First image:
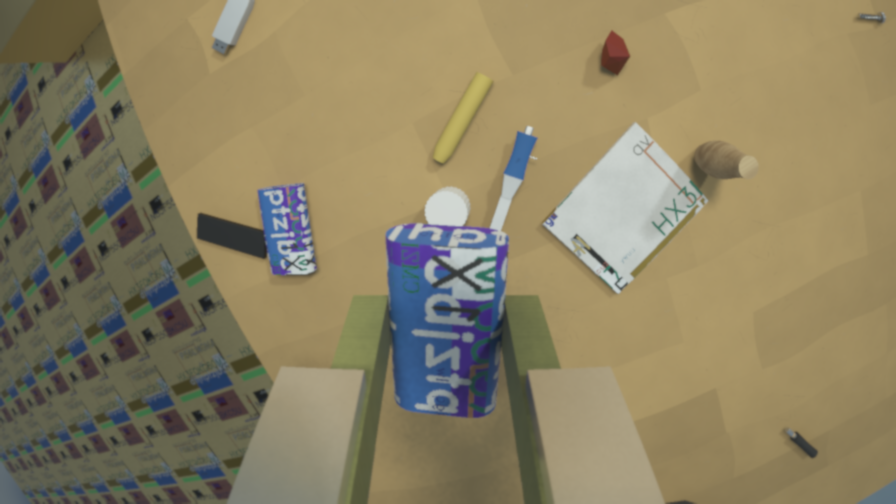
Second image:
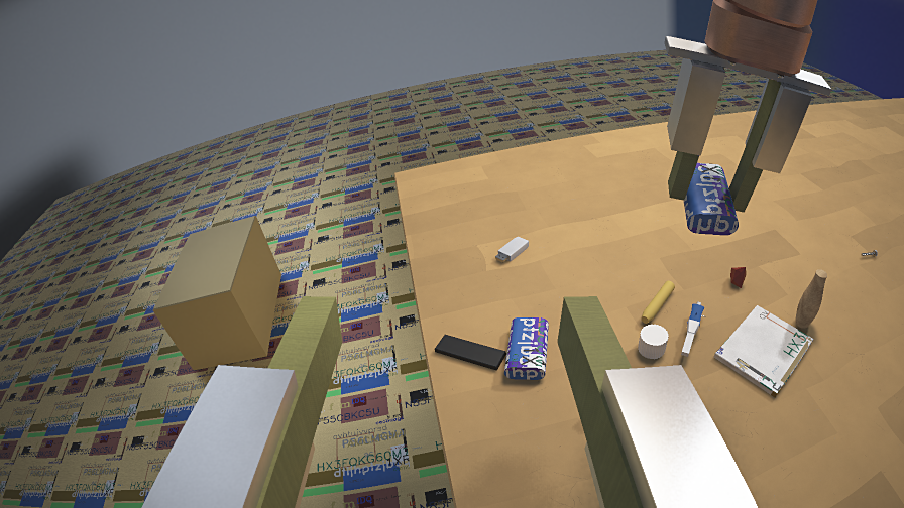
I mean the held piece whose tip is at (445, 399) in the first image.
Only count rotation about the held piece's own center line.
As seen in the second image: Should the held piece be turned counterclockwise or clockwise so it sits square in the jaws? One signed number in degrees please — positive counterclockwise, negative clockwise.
-9

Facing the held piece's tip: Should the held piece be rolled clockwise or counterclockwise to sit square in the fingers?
clockwise

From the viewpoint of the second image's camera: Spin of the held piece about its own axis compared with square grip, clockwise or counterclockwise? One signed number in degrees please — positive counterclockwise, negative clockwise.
9
